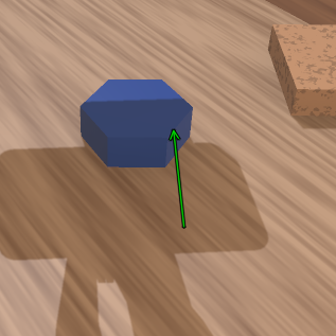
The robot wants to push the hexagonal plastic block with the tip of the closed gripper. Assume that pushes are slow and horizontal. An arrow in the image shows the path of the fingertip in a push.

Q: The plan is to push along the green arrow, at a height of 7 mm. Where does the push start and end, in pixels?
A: From [184, 226] to [173, 130]

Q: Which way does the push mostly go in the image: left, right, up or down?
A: up

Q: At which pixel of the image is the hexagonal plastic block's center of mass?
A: [135, 121]

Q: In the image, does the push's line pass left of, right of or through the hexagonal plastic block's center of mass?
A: Right of it

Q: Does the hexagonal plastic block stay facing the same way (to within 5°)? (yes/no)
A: no
